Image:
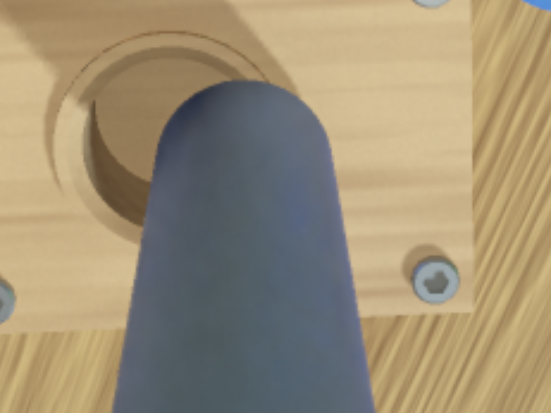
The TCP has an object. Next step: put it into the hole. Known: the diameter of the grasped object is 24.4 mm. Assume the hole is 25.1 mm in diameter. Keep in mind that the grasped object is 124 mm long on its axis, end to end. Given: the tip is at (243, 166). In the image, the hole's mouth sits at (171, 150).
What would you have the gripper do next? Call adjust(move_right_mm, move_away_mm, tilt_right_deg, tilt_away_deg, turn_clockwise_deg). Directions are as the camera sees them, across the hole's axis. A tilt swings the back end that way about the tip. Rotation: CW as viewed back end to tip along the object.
adjust(-10.1, -0.7, 0, -1, 0)
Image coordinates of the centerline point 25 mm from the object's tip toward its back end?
(243, 223)
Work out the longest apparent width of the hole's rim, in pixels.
181
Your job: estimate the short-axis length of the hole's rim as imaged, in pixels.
174
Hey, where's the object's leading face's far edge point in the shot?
(237, 249)
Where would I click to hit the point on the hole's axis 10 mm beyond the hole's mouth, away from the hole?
(168, 170)
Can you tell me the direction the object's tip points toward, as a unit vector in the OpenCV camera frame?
[0.00, -0.35, 0.94]
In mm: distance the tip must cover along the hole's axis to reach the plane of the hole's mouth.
2.8 mm
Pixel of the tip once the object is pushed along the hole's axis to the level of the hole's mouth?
(243, 160)
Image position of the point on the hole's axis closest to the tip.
(170, 155)
